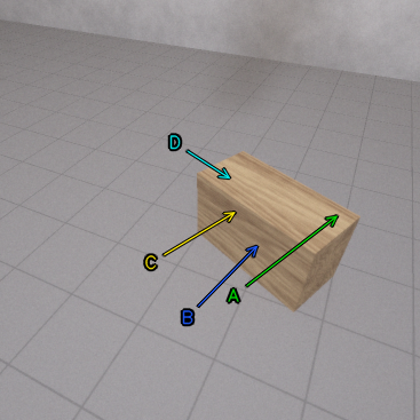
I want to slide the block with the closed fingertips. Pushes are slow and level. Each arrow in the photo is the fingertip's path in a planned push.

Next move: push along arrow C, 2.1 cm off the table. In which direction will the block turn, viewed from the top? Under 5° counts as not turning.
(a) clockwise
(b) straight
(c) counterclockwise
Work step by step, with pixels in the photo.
The push goes from [164, 254] to [234, 212].
In the photo, it goes mostly right.
The center of mass is at [266, 225]. Projected to the push's height, it's at [265, 230].
The push's line passes above the center of mass.
Pushing right, above the center of mass, turns it clockwise.
Answer: a
